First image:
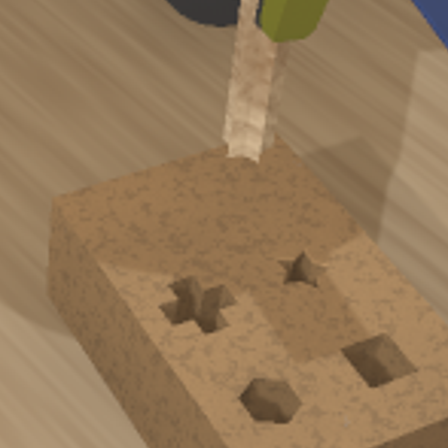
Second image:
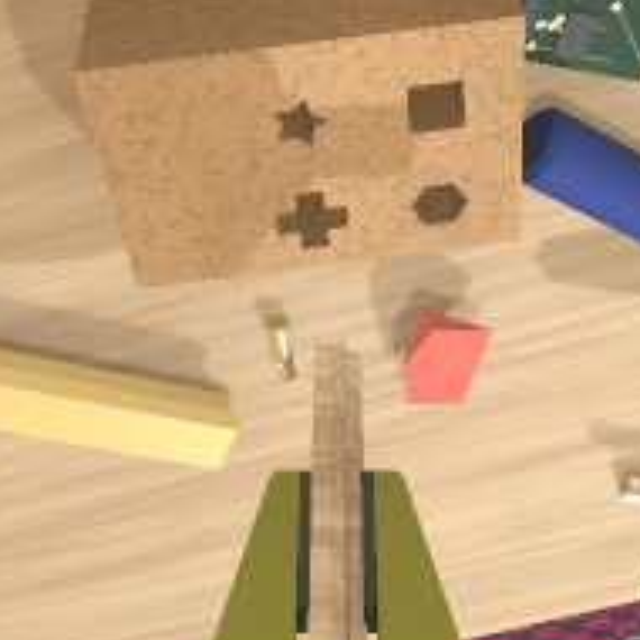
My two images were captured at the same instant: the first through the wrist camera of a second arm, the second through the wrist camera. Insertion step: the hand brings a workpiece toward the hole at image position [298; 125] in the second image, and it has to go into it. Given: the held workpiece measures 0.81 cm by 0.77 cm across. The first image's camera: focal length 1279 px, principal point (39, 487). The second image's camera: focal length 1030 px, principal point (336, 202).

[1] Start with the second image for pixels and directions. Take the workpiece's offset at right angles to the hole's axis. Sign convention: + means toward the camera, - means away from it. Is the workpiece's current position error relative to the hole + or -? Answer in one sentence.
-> The error is -.

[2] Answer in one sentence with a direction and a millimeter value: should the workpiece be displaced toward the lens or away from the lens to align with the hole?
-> It should be displaced 20.6 mm toward the lens.

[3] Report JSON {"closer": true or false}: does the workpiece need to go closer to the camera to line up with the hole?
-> {"closer": true}

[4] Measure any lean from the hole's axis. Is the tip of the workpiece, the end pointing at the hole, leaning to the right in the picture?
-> Yes

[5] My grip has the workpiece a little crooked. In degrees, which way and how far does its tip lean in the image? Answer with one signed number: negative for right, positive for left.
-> -5°

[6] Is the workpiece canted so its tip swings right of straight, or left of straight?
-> Right

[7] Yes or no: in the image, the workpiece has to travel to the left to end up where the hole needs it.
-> Yes
